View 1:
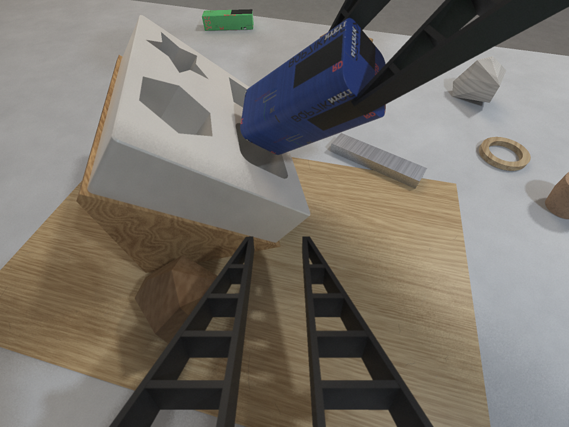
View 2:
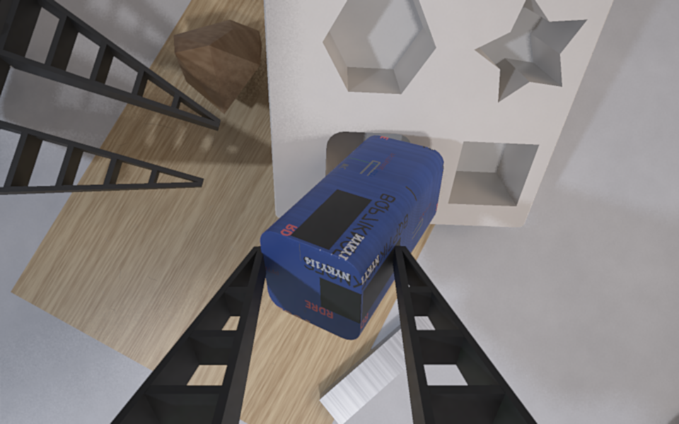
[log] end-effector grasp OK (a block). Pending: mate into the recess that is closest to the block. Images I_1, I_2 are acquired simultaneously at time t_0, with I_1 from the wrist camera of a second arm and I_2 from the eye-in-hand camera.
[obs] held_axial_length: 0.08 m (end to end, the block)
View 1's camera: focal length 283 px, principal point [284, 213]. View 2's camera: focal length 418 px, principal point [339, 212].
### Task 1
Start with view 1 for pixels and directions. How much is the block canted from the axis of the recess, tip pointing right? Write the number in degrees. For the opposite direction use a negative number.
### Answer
-16
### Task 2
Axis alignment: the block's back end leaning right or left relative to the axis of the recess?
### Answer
Right
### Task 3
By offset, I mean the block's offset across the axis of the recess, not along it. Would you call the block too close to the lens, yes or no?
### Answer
No
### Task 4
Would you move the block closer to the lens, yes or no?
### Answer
Yes
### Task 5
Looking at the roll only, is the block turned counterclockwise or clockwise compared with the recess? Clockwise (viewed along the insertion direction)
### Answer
Counterclockwise
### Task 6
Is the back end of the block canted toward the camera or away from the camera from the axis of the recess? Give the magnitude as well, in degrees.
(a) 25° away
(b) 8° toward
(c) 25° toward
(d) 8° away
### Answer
c
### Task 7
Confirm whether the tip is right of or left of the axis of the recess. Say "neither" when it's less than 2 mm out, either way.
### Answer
Left
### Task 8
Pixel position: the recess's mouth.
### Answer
[262, 150]
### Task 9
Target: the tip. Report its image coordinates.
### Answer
[265, 122]
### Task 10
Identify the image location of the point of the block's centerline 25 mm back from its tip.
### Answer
[290, 109]
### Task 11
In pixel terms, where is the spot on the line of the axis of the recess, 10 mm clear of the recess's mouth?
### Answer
[271, 140]
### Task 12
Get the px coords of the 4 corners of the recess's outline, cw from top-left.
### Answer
[234, 119], [278, 144], [290, 181], [241, 159]
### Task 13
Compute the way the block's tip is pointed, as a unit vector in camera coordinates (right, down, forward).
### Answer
[-0.69, 0.10, 0.72]
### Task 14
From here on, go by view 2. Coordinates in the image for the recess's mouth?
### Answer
[366, 170]
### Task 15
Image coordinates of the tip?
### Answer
[400, 178]
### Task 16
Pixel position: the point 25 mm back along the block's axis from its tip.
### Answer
[378, 205]
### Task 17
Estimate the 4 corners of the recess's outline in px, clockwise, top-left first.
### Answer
[326, 130], [414, 134], [402, 205], [324, 202]
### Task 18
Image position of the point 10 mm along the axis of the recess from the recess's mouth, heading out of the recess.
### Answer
[367, 181]
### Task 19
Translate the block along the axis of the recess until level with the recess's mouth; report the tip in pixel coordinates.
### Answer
[397, 165]
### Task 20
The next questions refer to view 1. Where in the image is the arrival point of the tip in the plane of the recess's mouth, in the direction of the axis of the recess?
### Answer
[254, 135]
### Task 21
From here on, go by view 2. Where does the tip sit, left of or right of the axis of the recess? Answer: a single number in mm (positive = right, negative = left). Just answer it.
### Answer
15.6
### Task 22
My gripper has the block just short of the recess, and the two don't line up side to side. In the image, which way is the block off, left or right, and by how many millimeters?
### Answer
Right, 15.6 mm
